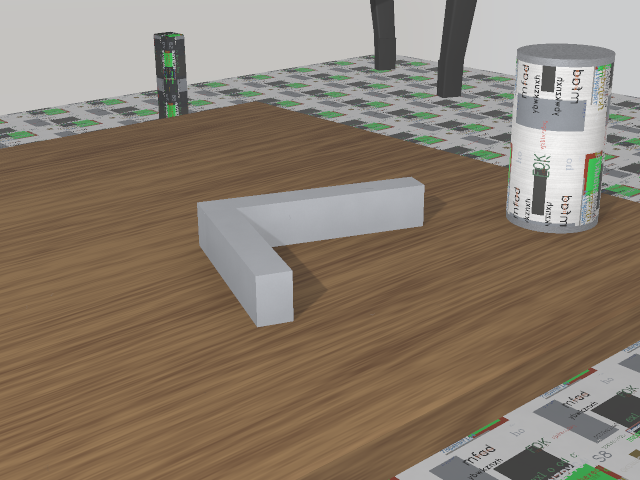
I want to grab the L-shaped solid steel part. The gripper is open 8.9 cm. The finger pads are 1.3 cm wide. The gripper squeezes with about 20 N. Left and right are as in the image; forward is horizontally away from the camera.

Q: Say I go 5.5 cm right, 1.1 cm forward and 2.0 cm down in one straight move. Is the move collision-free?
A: Yes
